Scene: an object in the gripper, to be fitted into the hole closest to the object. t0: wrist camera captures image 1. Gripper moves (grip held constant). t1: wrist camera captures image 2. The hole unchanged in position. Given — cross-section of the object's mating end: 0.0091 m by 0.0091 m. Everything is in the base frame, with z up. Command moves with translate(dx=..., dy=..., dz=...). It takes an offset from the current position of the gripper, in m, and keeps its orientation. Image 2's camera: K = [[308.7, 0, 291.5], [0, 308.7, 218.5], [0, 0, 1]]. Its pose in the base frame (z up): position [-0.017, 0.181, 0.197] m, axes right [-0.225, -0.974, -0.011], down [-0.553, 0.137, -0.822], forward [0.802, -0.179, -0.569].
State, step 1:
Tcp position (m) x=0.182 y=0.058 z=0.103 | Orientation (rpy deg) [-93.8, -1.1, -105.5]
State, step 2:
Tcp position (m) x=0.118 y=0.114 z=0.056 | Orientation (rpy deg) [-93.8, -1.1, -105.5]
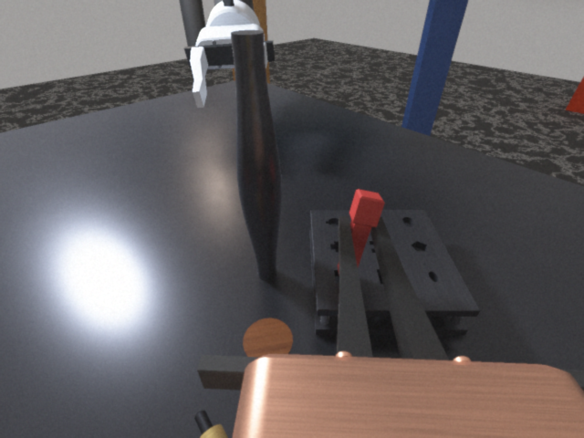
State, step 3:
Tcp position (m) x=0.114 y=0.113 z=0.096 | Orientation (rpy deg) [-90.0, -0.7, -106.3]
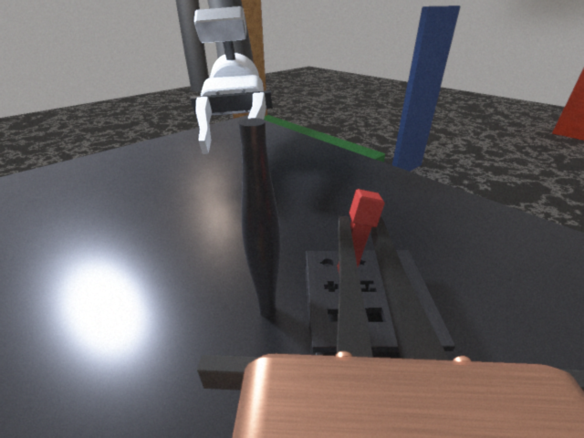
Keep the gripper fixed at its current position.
translate(dx=0.000, dy=0.000, dz=0.000)
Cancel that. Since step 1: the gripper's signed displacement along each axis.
x=-0.068 y=0.055 z=-0.007
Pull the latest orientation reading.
[-90.0, -0.7, -106.3]
